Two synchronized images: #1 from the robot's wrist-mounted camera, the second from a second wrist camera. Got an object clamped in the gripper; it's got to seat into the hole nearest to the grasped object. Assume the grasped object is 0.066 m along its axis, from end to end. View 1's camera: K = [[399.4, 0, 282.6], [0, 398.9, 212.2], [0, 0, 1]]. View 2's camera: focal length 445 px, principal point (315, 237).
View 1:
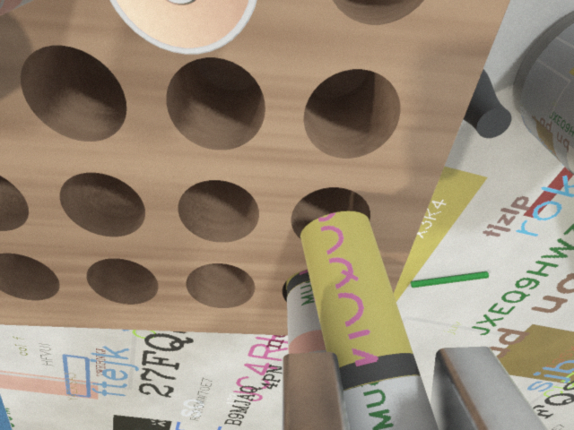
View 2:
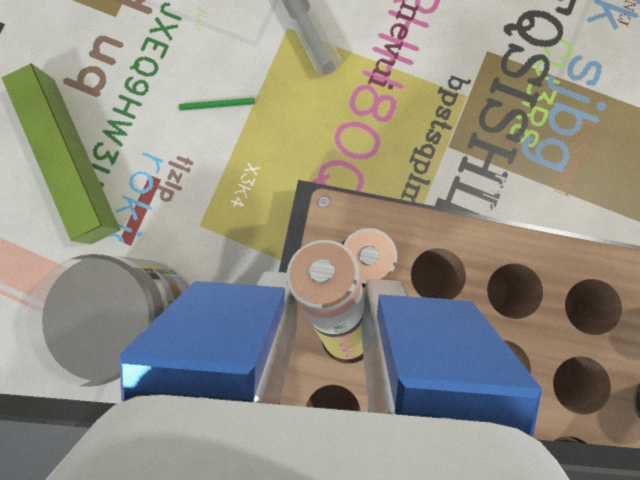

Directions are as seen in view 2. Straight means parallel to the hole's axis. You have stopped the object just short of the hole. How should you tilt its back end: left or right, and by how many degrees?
Right, 7°

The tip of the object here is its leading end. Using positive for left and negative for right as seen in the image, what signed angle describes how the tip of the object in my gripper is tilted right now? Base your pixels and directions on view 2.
-7°

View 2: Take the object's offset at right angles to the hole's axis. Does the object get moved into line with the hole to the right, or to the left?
right

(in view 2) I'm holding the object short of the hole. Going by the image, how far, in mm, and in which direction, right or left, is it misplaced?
0.6 mm, left

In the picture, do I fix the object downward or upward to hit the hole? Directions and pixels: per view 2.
Fix it downward in the picture.

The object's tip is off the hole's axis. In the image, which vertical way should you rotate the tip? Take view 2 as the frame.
Up
